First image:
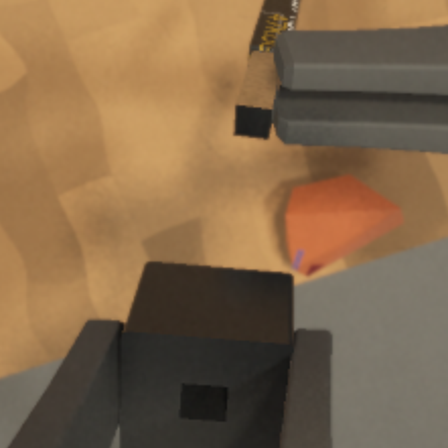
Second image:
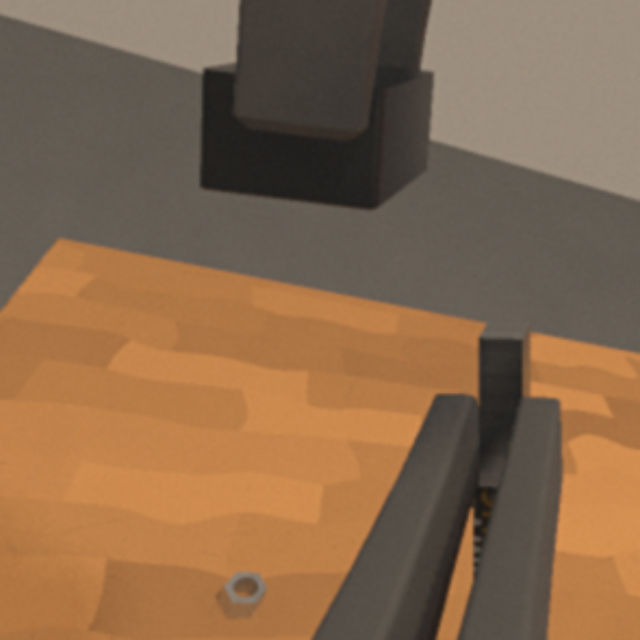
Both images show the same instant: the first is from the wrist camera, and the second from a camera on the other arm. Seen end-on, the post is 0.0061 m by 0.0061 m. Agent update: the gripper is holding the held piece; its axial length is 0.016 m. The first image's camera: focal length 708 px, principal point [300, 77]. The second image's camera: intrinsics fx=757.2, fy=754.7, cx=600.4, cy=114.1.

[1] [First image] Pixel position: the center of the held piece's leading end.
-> [215, 325]
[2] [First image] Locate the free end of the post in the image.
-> [252, 122]
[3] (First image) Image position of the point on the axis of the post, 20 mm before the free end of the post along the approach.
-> [234, 194]
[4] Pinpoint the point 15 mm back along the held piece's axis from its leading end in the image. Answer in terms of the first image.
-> [204, 399]
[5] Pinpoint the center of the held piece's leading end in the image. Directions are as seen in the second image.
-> [324, 178]
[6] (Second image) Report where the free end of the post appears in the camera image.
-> [505, 330]
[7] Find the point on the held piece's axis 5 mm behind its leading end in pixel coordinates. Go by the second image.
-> [326, 144]
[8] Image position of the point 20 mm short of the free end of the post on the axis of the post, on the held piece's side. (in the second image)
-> [504, 189]
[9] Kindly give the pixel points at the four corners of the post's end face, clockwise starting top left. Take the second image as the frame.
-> [488, 321], [530, 323], [523, 339], [478, 337]
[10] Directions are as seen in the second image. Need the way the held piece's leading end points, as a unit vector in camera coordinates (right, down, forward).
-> [-0.11, 0.98, 0.16]
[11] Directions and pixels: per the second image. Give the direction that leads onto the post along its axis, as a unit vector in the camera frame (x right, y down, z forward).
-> [-0.01, 1.00, 0.09]
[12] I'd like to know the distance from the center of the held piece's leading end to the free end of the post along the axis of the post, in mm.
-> 20.7 mm
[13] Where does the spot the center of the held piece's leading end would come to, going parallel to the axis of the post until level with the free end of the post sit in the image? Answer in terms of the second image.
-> [327, 320]
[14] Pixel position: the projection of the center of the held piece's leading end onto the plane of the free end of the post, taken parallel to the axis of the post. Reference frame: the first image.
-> [235, 239]
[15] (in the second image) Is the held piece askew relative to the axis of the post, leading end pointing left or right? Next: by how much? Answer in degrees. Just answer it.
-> Left, 4°
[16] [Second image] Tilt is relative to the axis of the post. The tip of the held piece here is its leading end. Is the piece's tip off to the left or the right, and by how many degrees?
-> The left, 4°
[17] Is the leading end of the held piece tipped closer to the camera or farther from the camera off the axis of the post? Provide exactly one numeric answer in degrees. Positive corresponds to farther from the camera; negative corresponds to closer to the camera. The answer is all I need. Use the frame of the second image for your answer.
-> 5
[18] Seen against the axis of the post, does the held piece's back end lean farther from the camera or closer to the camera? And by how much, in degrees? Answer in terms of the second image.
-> Closer, 5°
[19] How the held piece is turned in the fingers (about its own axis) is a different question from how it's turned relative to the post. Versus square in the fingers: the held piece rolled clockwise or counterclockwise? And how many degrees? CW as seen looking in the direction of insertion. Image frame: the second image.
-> Clockwise, 6°
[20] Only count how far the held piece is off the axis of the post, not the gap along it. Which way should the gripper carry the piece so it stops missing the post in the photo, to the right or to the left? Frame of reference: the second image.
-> It should carry it to the right.
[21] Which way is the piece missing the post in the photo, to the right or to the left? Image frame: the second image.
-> It's missing it to the left.
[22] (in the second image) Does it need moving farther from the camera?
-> No.
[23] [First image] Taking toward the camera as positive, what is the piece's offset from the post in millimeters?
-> -26.0 mm
